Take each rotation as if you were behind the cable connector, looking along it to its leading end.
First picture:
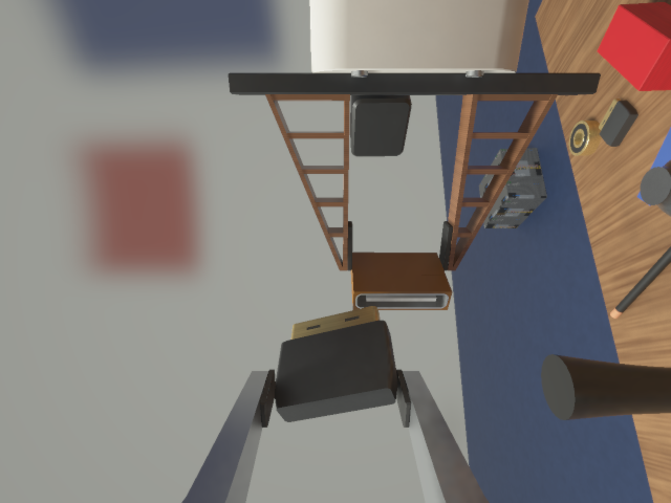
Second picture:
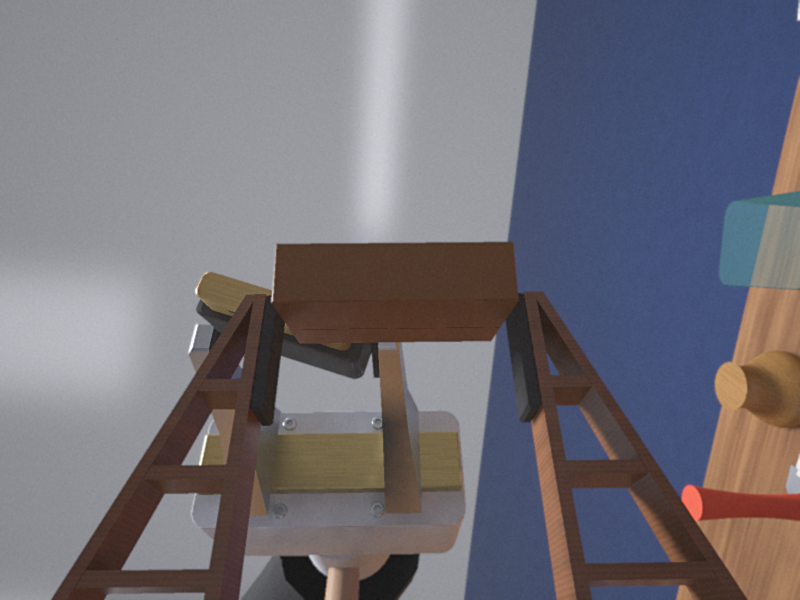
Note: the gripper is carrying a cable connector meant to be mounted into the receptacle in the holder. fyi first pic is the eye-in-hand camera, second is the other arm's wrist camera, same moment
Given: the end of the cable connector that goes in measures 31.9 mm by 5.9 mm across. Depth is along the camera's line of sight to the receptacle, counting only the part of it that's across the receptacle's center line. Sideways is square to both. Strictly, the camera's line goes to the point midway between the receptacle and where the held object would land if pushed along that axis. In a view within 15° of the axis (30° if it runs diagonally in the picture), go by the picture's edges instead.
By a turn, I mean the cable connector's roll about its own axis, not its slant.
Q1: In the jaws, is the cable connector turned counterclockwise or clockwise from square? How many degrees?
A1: 18° counterclockwise
